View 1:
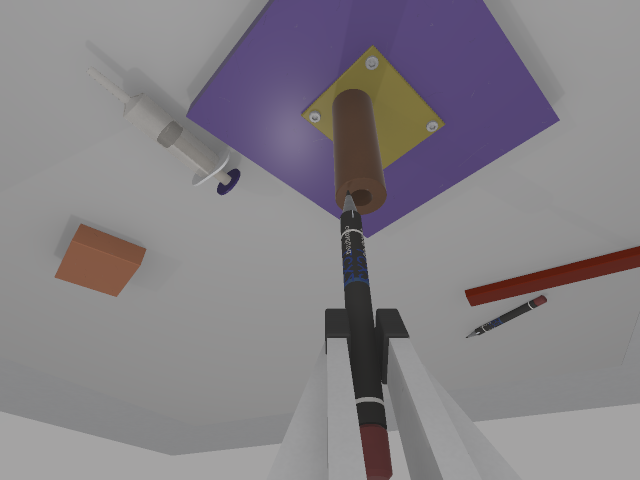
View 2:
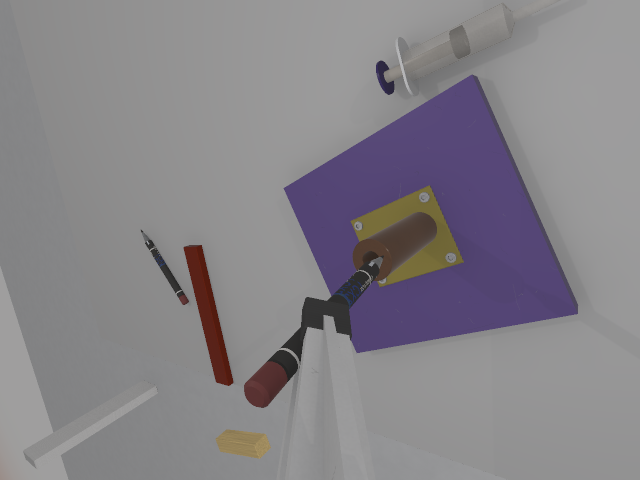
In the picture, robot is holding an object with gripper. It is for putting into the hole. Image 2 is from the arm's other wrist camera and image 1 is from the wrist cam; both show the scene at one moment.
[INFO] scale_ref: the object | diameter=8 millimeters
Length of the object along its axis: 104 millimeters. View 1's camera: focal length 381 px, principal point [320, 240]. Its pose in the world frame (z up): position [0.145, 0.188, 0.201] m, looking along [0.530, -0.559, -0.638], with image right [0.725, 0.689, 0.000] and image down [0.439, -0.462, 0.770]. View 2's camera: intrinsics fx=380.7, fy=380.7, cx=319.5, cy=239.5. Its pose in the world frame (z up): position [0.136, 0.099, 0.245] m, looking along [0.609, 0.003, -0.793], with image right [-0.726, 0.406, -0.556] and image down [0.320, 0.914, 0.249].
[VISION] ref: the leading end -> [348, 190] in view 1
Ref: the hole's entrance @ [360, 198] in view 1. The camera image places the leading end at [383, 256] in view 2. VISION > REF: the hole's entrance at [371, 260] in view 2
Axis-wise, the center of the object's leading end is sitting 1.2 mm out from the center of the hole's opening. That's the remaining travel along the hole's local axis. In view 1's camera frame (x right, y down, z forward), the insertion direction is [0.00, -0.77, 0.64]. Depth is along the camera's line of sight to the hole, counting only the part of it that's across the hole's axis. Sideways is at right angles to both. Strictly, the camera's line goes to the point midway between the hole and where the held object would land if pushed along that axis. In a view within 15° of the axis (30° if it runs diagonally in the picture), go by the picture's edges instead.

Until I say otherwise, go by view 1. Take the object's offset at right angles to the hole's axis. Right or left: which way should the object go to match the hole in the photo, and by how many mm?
Right, 5 mm
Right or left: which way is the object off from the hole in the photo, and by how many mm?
Left, 5 mm
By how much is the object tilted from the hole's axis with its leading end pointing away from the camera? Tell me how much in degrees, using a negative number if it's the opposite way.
+7
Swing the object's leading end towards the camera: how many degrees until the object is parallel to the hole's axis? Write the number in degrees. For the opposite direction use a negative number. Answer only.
+7
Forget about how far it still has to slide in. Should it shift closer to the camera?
No
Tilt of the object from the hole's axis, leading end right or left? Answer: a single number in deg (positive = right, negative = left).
-1
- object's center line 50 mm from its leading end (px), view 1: [356, 284]
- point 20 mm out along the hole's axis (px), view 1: [364, 234]
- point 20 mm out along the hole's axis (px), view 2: [351, 273]
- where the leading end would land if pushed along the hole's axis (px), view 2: [384, 255]
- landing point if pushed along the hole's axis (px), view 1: [347, 188]
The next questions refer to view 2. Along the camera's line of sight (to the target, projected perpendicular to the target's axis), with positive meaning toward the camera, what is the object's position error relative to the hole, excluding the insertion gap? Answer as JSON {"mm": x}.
{"mm": 8}
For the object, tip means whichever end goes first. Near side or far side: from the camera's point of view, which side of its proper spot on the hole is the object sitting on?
Near side
